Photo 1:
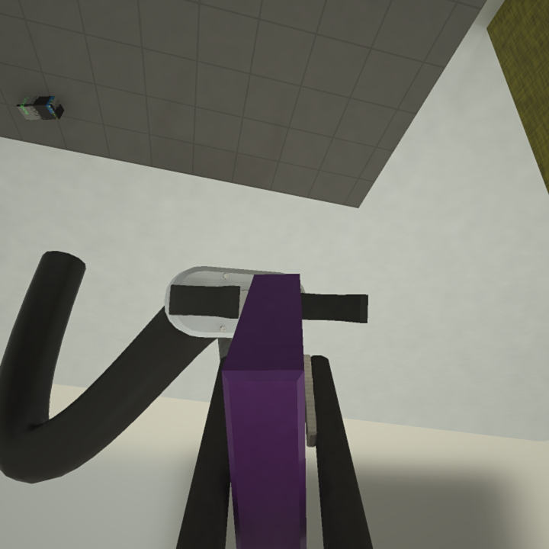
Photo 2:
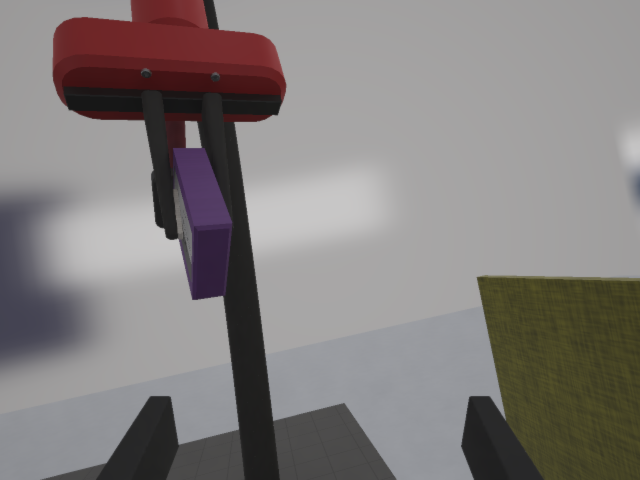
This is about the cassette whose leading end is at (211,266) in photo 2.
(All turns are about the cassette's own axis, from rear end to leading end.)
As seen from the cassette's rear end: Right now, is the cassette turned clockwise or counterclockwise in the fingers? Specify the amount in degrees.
Counterclockwise, 2°
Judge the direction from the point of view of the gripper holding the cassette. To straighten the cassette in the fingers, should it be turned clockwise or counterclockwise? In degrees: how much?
Clockwise, 2°
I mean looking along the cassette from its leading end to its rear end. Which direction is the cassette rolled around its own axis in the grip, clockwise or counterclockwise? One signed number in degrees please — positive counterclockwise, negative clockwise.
-2
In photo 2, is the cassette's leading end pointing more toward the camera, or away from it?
Toward
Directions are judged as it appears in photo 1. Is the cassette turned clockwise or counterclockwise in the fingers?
Counterclockwise
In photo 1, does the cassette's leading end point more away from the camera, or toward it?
Away
